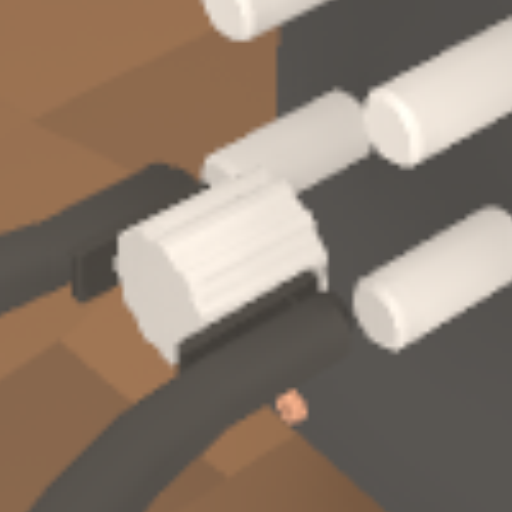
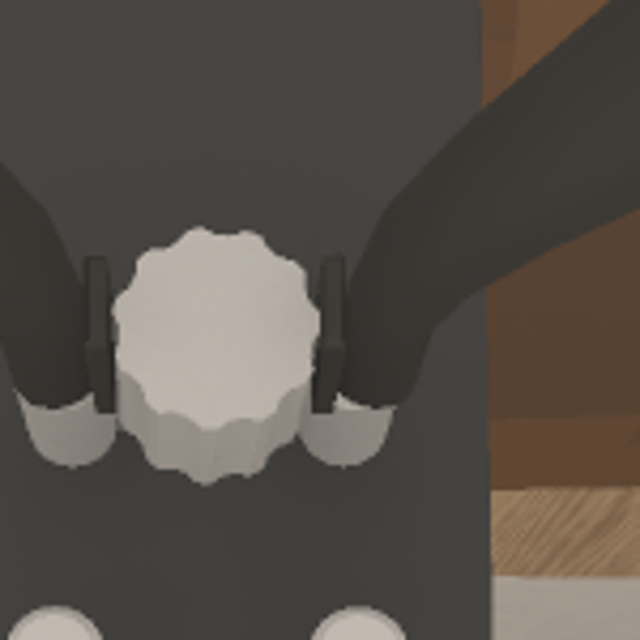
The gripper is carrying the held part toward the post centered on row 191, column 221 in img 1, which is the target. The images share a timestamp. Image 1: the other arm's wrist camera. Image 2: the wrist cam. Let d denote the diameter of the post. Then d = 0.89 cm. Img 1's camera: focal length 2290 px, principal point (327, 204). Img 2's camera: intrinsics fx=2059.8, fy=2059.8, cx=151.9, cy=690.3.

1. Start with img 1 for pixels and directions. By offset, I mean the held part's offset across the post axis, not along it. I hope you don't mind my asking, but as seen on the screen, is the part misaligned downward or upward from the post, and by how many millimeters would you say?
Downward, 7.8 mm
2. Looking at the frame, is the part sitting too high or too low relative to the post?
Too low
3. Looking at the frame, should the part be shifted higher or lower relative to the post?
Higher
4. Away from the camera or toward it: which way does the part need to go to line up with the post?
away
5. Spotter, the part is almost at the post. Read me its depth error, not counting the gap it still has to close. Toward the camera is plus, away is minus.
+11.1 mm
